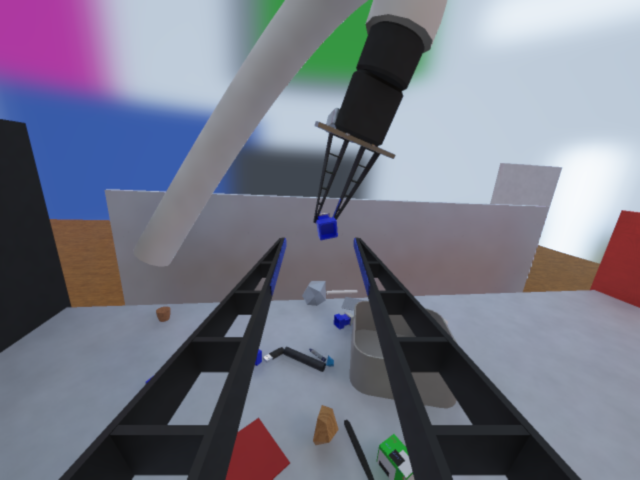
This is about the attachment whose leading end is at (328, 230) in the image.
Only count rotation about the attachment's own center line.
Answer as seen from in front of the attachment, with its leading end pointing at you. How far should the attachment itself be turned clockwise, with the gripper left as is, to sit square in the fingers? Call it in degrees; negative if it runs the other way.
28
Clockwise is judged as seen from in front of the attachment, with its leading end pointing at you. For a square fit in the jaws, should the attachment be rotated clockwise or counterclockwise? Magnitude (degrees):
Clockwise, 28 degrees
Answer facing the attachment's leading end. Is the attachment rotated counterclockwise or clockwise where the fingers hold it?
Counterclockwise
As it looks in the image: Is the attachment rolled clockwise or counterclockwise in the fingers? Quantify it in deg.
Counterclockwise, 28 degrees
